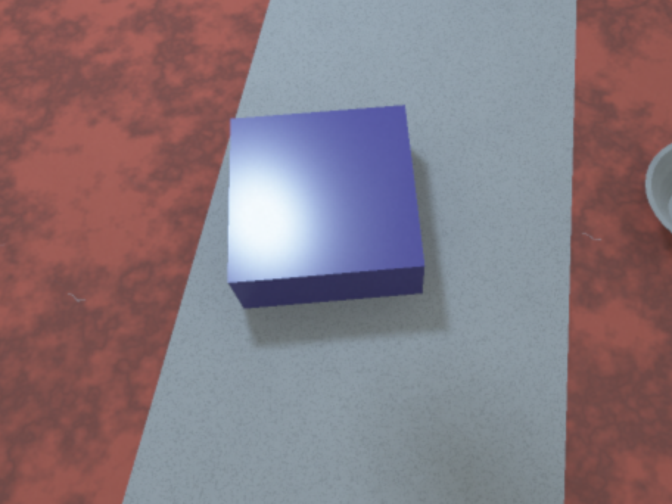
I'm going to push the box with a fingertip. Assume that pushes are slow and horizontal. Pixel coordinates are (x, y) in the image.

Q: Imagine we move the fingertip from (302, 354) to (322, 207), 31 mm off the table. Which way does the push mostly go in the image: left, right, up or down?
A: up

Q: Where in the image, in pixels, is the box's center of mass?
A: (325, 205)

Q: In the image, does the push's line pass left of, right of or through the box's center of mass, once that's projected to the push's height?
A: Through it

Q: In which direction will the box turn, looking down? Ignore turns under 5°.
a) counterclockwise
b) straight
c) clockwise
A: b
